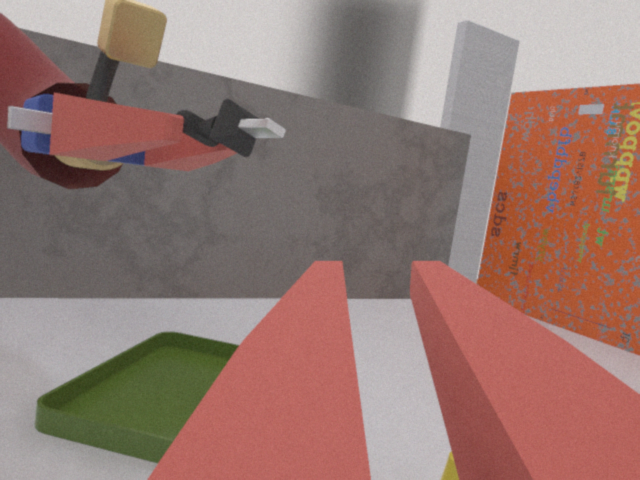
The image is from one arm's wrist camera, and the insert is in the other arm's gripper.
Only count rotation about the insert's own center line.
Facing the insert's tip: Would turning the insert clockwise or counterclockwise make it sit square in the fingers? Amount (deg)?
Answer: Counterclockwise, 17 degrees
